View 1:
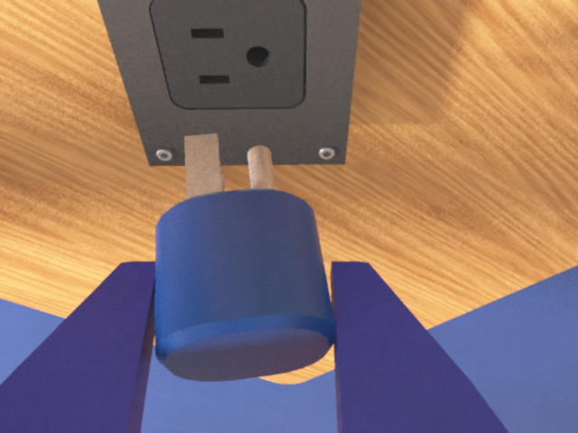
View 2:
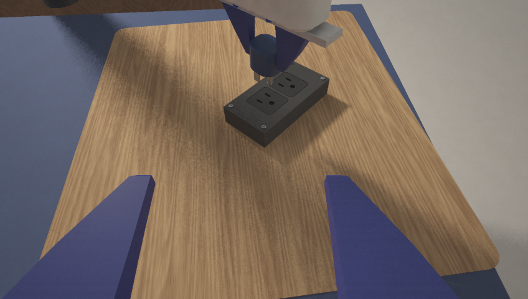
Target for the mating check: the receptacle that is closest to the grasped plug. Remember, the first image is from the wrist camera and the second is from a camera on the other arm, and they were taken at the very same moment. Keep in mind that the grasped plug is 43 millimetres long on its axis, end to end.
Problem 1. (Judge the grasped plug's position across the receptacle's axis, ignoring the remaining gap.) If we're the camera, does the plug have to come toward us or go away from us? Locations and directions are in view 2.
away from us
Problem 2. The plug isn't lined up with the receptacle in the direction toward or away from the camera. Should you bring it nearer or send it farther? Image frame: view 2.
Farther
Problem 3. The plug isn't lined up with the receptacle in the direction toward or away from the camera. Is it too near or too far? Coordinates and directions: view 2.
Too near
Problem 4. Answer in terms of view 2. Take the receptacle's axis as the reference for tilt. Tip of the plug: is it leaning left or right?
Left.
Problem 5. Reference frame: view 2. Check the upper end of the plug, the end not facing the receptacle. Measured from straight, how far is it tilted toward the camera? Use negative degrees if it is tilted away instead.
8.4°
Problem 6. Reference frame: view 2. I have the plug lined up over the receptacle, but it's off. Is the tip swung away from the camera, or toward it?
Away from the camera.
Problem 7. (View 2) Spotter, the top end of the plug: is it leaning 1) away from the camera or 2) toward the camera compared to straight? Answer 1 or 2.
2
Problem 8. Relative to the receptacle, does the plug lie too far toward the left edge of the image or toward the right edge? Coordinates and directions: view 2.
It lies too far toward the left edge.
